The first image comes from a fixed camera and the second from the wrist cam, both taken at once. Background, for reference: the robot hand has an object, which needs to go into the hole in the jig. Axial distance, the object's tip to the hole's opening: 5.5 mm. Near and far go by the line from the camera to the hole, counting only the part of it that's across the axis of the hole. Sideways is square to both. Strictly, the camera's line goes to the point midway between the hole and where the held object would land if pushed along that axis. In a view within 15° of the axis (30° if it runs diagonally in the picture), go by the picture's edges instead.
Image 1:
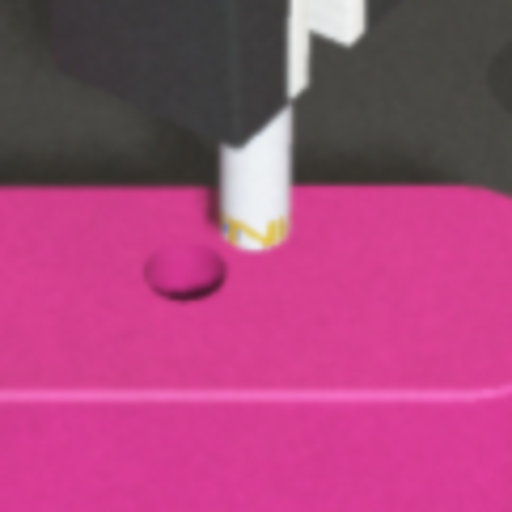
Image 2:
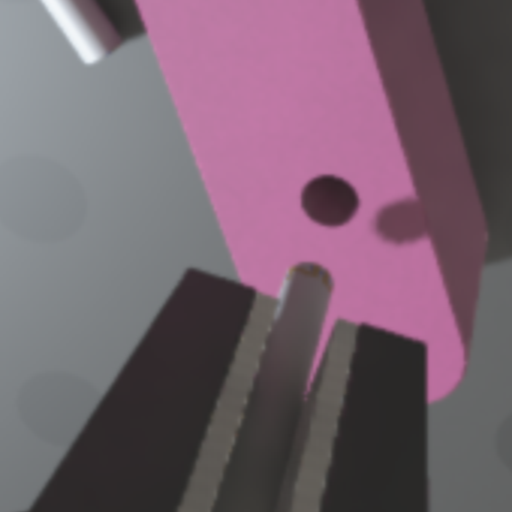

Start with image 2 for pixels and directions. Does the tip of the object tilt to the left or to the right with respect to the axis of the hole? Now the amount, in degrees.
Left, 3°
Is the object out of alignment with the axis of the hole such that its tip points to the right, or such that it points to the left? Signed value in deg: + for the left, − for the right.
3
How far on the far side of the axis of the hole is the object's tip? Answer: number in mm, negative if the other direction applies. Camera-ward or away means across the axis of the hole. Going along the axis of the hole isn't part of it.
4.5
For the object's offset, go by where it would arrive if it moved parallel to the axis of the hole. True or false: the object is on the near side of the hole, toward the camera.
False
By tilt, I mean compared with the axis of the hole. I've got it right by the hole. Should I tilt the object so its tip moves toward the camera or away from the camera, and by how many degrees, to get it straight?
Tip toward the camera, 2°
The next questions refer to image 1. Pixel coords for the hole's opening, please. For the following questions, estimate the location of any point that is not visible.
(185, 271)
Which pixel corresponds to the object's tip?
(254, 229)
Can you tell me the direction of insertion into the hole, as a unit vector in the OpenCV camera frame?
[0.06, 0.72, 0.69]
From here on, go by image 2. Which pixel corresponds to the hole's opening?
(329, 201)
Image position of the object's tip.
(309, 281)
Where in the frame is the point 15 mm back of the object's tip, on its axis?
(274, 398)
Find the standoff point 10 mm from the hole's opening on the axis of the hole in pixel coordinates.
(304, 264)
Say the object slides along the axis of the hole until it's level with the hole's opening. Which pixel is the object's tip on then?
(323, 246)
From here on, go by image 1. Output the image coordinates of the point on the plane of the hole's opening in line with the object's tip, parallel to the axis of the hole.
(254, 293)
